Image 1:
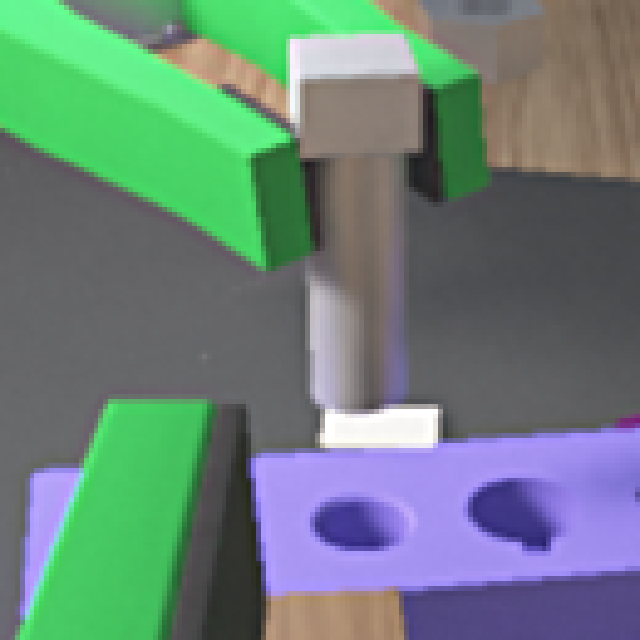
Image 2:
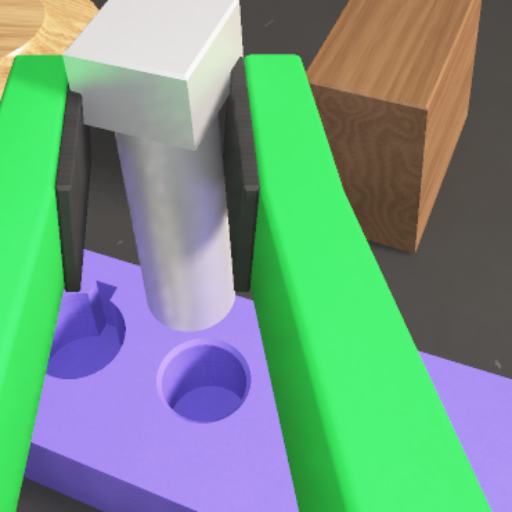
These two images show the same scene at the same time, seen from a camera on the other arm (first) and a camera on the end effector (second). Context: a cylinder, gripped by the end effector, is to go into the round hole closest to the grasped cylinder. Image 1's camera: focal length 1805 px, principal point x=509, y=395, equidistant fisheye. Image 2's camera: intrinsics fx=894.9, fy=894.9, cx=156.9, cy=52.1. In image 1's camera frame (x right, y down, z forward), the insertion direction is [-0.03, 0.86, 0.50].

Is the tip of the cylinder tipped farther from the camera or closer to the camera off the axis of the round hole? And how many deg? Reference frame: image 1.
0.2° closer
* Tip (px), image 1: x=360, y=394
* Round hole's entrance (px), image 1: x=362, y=521
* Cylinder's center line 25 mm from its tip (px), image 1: x=357, y=265
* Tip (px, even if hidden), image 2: x=191, y=295
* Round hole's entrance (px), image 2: x=203, y=378
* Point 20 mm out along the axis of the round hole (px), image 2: x=194, y=318
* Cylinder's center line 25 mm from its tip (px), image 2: x=178, y=203
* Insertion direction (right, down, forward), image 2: [0.11, 0.79, 0.60]
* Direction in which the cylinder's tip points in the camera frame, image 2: [0.11, 0.79, 0.61]
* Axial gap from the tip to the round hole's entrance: 26.9 mm
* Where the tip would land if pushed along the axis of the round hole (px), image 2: x=203, y=378
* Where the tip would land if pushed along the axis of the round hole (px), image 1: x=362, y=521
